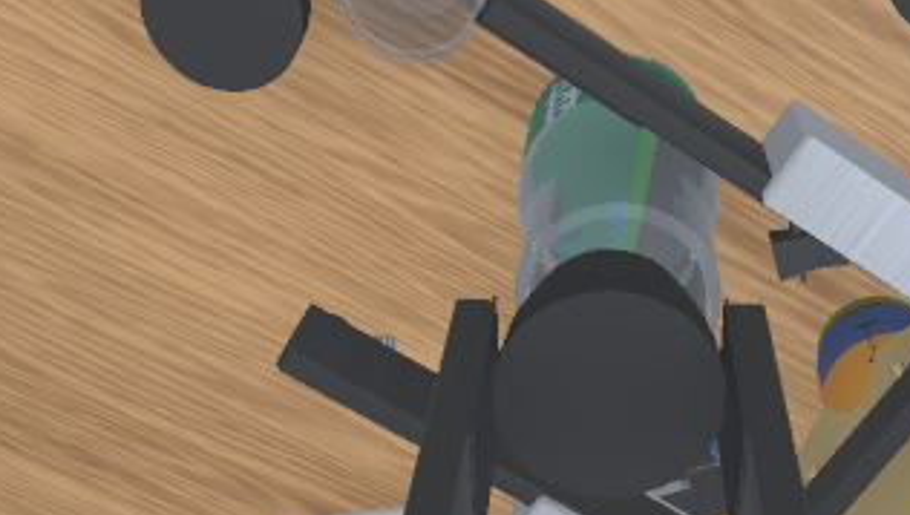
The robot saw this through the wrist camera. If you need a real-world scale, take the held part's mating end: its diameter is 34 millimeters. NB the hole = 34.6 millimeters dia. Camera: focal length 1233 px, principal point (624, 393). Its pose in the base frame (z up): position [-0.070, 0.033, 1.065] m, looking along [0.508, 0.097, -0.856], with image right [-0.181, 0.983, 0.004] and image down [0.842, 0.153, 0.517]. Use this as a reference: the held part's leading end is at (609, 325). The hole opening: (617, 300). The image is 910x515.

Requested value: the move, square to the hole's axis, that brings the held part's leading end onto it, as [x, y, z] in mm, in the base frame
[9.1, 3.1, 0.0]
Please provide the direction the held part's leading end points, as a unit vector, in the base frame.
[0.04, 0.00, -1.00]
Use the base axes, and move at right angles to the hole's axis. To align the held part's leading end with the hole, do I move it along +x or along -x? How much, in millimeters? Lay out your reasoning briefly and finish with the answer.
Move right ≈ 1.5 mm, along [-0.17, 0.99, 0.00]
Move to the far side ≈ 9.5 mm, along [0.99, 0.17, 0.00]
x: 1.5 × -0.17 + 9.5 × 0.99 = 9.1 mm
So: +x, 9.1 mm
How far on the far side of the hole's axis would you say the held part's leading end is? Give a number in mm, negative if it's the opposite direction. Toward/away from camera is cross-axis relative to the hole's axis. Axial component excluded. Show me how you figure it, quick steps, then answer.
Leading end at (609, 325), hole at (617, 300)
Gap along the axis ≈ 28.4 mm
Pushed straight in, it lands at (610, 255)
Its miss has a component of 44.8 px to the near side
Scale that way ≈ 4.7 px/mm
Offset = 44.8 / 4.7 = 9.5 mm
So: -9.5
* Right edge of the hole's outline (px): (706, 301)
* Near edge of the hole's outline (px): (618, 217)
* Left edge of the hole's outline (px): (529, 299)
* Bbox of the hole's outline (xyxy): [529, 218, 706, 376]
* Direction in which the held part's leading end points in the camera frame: [-0.01, -0.48, 0.88]
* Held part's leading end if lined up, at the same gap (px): (617, 374)
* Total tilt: 2°
